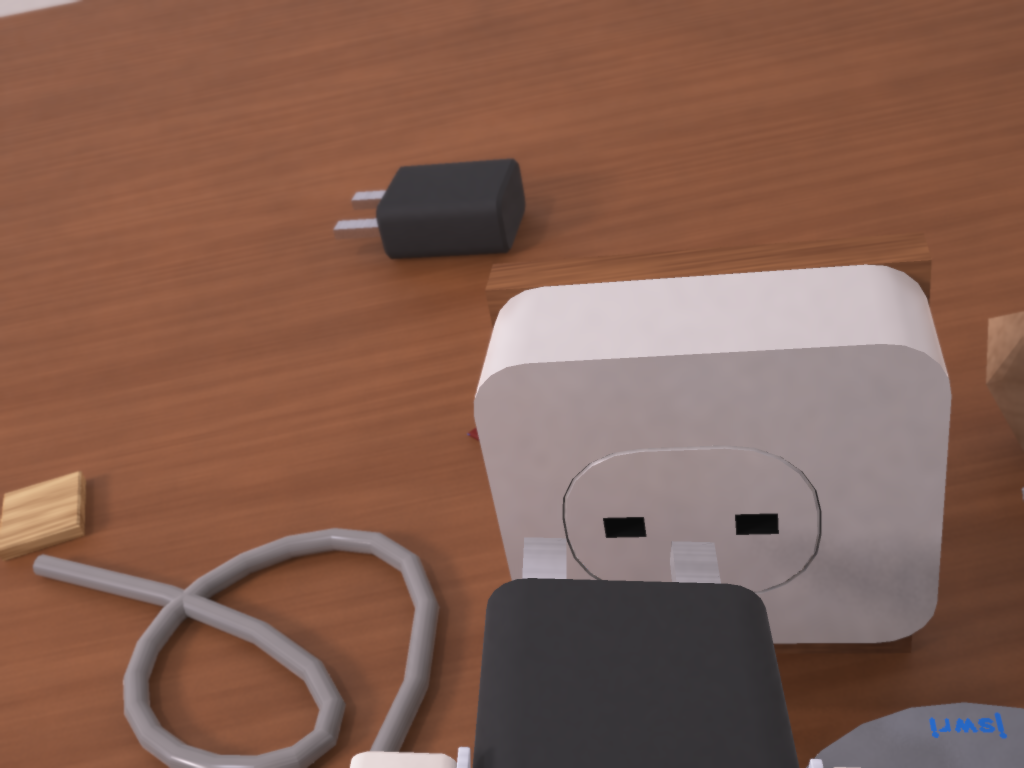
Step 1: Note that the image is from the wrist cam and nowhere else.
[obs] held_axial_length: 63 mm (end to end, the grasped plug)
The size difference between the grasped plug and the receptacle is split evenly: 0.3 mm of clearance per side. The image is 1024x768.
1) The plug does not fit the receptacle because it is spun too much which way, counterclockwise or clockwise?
clockwise
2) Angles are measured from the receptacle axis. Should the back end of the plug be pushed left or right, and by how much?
Left, 6°
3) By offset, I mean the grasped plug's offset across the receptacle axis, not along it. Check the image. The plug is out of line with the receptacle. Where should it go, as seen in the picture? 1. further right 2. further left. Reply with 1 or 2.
1
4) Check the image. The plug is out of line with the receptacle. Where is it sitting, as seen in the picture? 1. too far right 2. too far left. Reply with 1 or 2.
2
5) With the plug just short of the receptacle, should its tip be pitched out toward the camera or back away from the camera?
Out toward the camera
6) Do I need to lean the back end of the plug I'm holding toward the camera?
No.
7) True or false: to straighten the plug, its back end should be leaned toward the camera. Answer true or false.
false
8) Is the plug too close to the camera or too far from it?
Too close
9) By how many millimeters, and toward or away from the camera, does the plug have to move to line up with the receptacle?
11.7 mm away from the camera.
